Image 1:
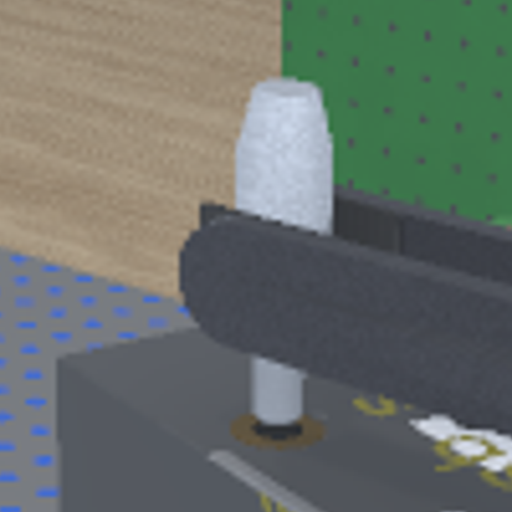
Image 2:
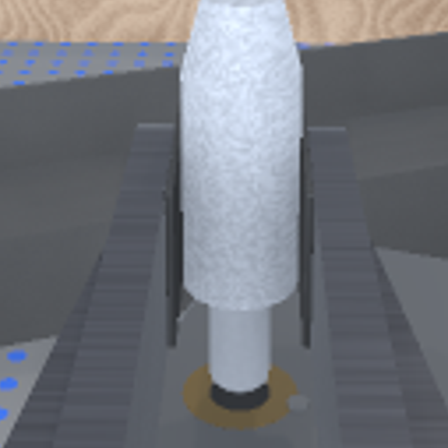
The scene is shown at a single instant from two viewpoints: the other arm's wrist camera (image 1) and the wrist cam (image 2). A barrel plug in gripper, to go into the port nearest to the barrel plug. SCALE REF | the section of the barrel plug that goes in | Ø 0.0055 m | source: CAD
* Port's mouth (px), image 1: [277, 429]
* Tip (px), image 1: [277, 418]
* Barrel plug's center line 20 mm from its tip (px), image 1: [282, 250]
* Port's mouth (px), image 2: [239, 392]
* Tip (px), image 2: [239, 380]
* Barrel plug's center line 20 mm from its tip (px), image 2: [240, 189]
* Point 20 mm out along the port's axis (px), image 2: [240, 203]
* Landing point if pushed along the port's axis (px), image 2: [239, 392]
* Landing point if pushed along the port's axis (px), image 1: [277, 429]
